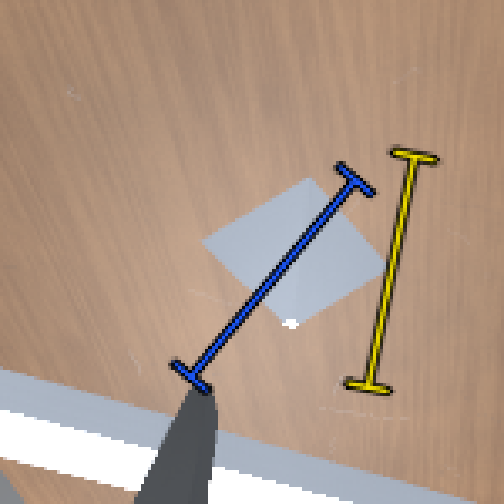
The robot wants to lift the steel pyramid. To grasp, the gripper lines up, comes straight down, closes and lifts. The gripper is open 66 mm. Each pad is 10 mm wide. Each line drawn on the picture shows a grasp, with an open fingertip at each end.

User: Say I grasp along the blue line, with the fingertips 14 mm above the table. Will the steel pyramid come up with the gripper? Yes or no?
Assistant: No
